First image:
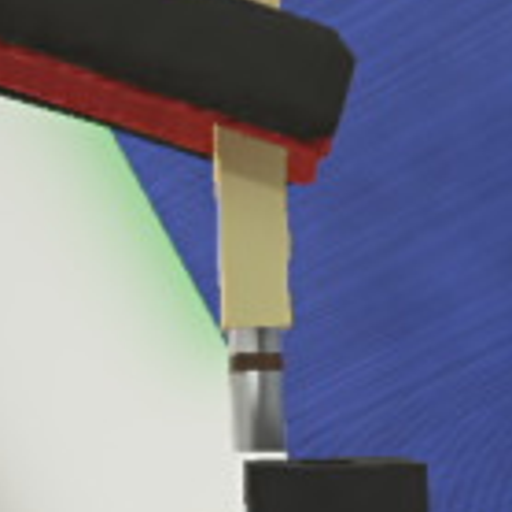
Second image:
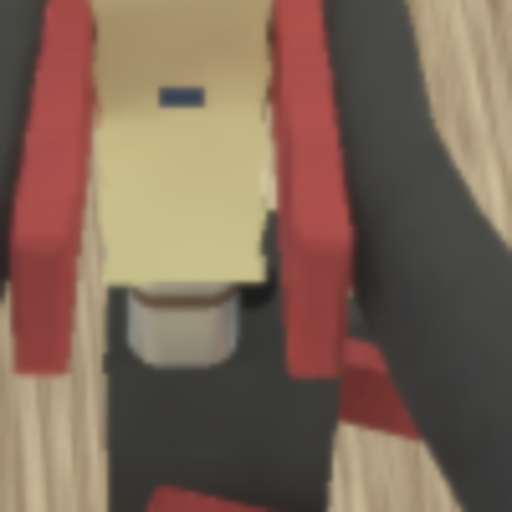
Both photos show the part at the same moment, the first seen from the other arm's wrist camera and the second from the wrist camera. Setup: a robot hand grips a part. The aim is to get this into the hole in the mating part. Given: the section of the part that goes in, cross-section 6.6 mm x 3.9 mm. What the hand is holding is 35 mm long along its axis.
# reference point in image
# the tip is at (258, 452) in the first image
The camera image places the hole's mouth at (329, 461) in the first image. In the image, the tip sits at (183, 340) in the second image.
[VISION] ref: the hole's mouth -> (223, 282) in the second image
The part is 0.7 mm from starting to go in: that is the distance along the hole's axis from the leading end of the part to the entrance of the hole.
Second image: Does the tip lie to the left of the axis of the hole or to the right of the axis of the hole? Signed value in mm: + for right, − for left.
-2.4
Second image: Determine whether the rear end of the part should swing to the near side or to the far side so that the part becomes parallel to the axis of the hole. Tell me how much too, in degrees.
0 degrees
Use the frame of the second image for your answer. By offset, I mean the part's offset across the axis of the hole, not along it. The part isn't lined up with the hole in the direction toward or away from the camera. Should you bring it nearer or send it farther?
Farther
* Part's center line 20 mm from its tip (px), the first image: (249, 174)
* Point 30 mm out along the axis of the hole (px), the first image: (318, 29)
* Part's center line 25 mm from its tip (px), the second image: (182, 60)
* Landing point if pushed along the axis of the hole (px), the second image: (183, 347)
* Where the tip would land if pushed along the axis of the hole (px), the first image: (258, 461)
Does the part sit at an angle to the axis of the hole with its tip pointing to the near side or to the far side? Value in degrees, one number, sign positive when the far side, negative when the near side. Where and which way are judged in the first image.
-1
